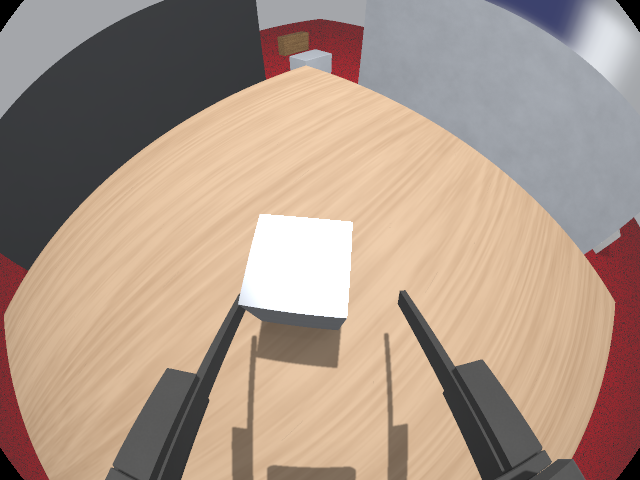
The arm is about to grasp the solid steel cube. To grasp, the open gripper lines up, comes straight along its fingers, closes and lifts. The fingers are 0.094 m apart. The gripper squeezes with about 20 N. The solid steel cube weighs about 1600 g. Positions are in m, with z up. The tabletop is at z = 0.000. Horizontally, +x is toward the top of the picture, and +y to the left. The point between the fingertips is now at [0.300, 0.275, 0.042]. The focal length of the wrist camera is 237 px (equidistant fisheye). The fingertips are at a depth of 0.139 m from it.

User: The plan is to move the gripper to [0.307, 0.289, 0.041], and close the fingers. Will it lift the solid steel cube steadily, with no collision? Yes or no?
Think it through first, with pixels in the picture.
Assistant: Open fingertips: [228, 288] and [375, 287]
Their height above the table: 0.041 m
Way in: clear.
The fingers overlap it by 0.028 m from their tips.
Width at the pads: 0.060 m
Once gripped, the pads press on it head-on.
Weight: about 1600 g
Center of mass: [301, 277]
That's more twist than the pads can resist.
Answer: No

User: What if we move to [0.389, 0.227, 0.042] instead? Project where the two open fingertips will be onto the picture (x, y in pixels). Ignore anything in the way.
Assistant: [322, 185] and [433, 188]

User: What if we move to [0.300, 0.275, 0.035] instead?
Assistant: [249, 302] and [394, 299]

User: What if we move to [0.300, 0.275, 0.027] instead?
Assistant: [252, 305] and [391, 302]
